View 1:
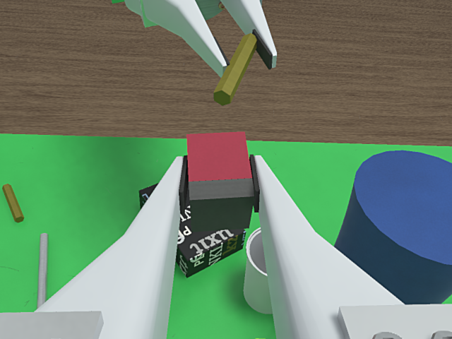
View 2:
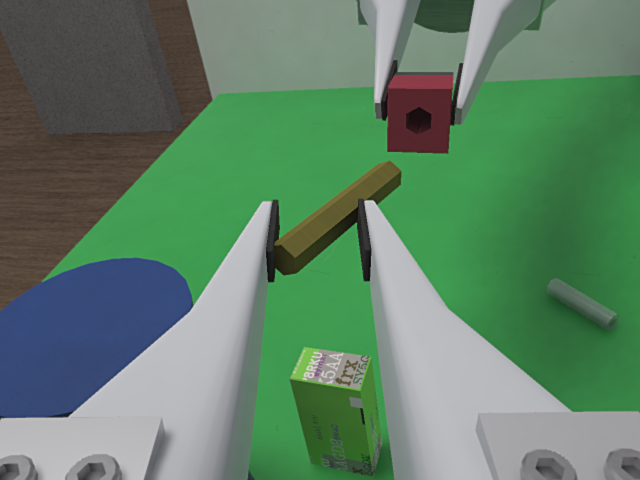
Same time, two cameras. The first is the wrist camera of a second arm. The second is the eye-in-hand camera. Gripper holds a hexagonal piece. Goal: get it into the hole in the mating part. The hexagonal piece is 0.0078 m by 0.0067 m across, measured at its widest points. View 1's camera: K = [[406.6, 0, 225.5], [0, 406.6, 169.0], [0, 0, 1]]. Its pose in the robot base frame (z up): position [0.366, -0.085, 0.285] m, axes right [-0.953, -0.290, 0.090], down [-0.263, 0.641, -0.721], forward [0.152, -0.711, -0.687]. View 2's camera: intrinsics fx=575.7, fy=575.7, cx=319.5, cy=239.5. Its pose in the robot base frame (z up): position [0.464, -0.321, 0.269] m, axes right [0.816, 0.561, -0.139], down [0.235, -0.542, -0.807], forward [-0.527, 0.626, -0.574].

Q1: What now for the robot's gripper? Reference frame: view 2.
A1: Swing the hexagonal piece's tail end 20° to the right and 12° toward the viewer, pivoting on its tip. Twist it 4° anticlockwise, as seen from its tail end. Shift the hexagonal piece 4 mm to the right and 7 mm toward the viewer. Then push it straight in.
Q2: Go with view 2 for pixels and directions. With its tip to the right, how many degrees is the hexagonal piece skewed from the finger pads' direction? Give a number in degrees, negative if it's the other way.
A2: 35
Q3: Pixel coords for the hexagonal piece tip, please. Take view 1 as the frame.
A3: (221, 98)
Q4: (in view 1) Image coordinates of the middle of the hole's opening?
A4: (215, 151)
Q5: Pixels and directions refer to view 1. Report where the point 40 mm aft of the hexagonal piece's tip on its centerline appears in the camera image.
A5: (248, 44)
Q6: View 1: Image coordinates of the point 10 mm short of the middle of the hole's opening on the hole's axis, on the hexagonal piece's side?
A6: (212, 128)
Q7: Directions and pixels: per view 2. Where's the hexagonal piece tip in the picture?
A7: (389, 174)
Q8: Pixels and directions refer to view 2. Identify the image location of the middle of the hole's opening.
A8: (418, 121)
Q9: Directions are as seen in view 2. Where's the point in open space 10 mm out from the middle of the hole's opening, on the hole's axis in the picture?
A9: (416, 130)
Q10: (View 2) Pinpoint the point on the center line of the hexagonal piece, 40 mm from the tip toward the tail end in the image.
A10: (293, 251)
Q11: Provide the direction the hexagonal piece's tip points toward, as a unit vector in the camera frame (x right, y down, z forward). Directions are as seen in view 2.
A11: [0.57, -0.47, 0.68]
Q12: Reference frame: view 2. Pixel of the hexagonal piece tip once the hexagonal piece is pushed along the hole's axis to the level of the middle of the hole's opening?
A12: (400, 139)
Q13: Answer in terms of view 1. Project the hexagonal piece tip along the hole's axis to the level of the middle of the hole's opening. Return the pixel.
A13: (229, 160)
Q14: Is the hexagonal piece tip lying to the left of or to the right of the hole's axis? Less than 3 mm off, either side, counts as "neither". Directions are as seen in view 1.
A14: Right
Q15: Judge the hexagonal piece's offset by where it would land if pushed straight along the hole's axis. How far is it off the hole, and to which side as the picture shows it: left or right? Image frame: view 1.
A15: 4 mm to the right
